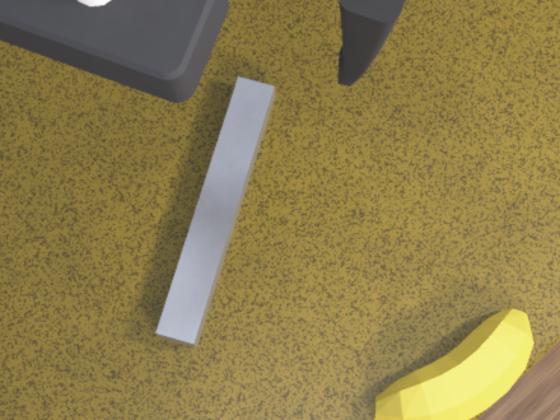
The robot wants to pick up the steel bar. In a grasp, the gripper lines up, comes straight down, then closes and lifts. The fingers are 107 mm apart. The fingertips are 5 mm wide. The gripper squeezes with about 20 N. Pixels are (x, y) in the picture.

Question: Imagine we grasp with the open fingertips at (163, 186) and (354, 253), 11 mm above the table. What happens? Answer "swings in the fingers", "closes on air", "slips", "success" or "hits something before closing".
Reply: success
